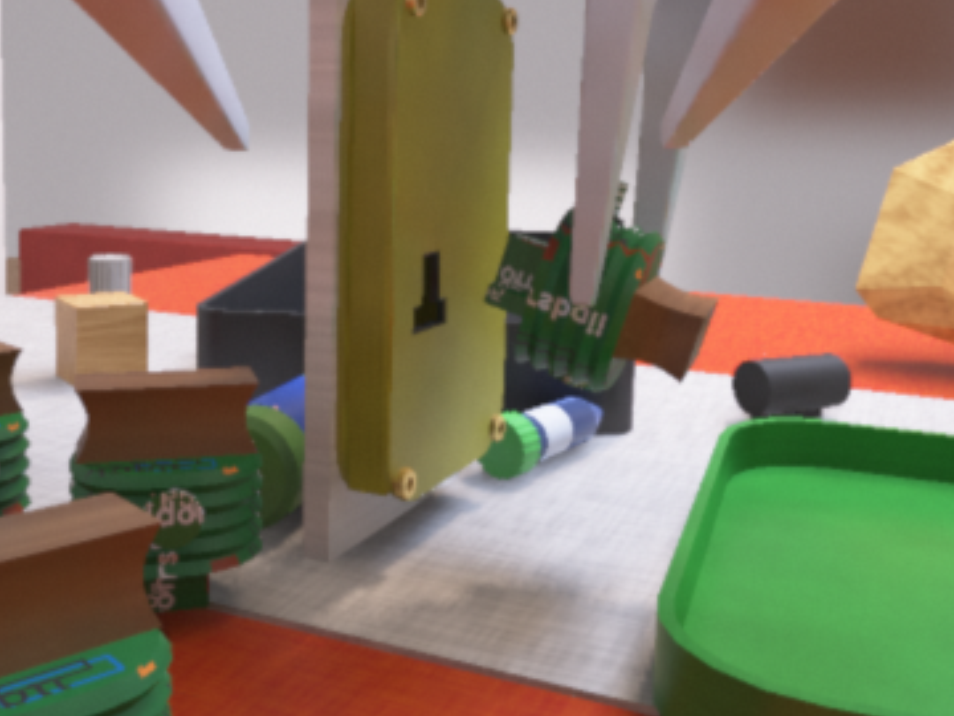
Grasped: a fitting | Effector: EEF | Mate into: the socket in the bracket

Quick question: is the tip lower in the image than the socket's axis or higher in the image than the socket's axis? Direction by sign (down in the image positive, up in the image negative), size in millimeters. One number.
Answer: -6.1
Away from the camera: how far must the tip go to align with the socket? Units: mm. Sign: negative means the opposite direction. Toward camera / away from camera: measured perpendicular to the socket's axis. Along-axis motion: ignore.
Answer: -3.6
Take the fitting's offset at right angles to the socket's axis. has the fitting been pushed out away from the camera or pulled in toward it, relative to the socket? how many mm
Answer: pushed out away from the camera, 3.6 mm
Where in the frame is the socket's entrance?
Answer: [430, 290]
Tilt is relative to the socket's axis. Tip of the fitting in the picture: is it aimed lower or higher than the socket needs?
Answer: higher
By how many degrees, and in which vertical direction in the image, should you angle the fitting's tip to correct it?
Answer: 15° down
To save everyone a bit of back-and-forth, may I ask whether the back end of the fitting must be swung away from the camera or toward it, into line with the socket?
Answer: Toward
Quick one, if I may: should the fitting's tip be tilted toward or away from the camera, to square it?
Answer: Away
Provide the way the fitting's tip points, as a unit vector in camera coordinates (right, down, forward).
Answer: [-0.89, -0.33, 0.32]
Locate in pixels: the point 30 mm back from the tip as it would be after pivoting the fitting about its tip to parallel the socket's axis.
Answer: [655, 278]
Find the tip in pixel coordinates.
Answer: [502, 265]
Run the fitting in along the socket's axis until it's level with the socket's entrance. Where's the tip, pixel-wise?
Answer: [441, 260]
